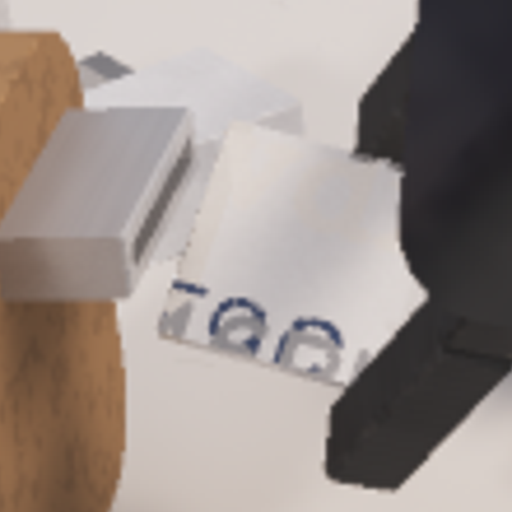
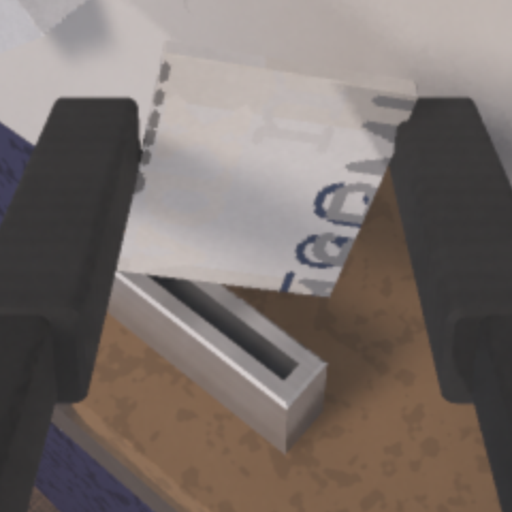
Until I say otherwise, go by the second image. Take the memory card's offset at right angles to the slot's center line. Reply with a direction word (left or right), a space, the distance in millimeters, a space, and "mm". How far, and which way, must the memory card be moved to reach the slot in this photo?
left 2.2 mm

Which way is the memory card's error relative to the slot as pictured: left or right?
Right

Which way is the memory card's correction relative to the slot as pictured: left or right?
Left

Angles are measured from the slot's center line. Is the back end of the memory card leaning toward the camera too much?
No

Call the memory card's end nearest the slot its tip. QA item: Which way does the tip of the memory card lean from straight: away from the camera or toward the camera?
The tip leans 7° toward the camera.

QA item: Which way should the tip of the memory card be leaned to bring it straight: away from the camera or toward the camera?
The tip should be leaned 7° away from the camera.

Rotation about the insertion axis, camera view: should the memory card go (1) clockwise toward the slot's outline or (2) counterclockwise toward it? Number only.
1

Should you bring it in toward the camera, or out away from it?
In toward the camera

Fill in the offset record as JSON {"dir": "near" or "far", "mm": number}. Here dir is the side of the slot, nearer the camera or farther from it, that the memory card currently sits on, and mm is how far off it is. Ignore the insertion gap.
{"dir": "far", "mm": 2.1}

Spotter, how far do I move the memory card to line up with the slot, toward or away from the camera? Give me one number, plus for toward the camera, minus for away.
+2.1 mm

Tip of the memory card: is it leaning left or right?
Left.
